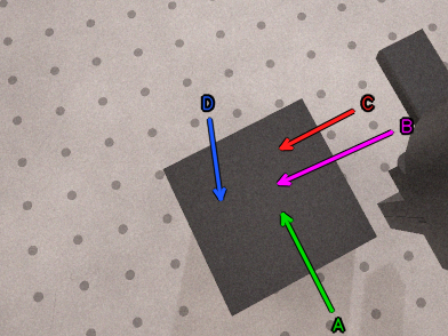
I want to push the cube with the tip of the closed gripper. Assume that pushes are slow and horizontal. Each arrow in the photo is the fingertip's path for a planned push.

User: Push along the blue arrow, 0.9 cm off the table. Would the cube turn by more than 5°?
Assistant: Yes.
